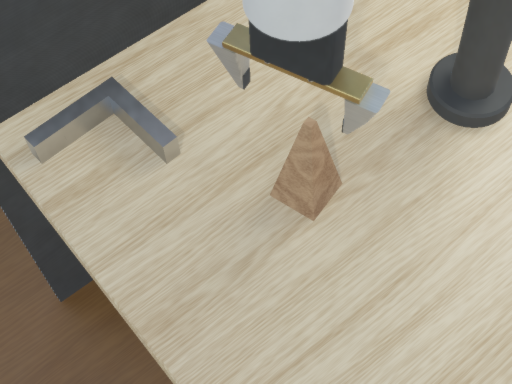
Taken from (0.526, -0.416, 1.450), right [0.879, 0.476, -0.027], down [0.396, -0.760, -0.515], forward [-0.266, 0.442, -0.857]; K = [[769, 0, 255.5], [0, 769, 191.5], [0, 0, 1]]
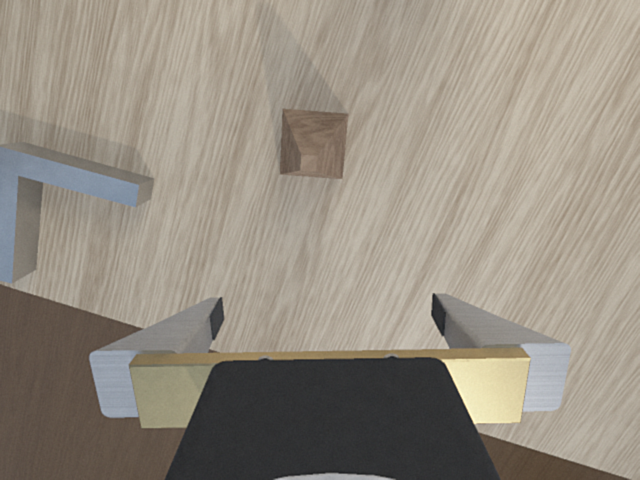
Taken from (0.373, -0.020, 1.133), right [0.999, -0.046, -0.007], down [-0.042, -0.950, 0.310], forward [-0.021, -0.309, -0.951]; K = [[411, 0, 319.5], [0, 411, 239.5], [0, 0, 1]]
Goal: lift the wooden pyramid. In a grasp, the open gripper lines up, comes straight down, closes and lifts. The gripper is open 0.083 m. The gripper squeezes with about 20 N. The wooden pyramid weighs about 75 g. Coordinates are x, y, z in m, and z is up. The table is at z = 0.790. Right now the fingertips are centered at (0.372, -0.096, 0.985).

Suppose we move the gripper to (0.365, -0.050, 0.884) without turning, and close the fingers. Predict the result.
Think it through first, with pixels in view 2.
Open fingertips: (243, 161) and (381, 157)
Their height above the table: 0.094 m
Way in: clear.
The fingers overlap it by 0.020 m from their tips.
Width at the pads: 0.016 m
Once gripped, the pads press on it about 10° from head-on.
Weight: about 75 g
Center of mass: (312, 148), 0.001 m horizontally from the middle of where it's gripped
The pads can hold that.
Answer: It's held firmly, and lifts cleanly.

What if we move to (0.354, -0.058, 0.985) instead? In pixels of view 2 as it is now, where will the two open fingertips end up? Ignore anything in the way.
(164, 218) and (387, 213)

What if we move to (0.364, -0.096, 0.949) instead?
(225, 273) and (397, 270)
